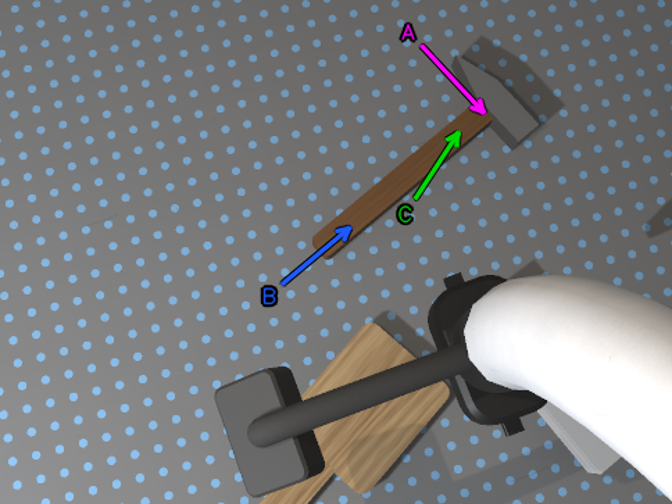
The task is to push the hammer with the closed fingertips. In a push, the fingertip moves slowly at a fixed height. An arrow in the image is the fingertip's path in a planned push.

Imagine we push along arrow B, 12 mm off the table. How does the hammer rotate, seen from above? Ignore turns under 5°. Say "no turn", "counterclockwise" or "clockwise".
no turn
